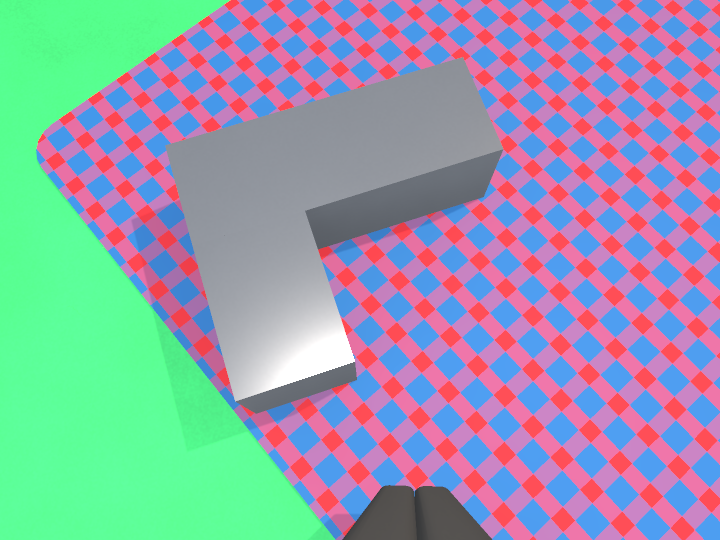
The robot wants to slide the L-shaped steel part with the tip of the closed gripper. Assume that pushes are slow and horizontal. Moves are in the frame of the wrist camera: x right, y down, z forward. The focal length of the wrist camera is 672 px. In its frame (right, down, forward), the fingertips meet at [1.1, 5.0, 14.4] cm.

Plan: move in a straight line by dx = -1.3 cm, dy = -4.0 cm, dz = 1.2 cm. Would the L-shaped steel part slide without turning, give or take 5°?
Yes.
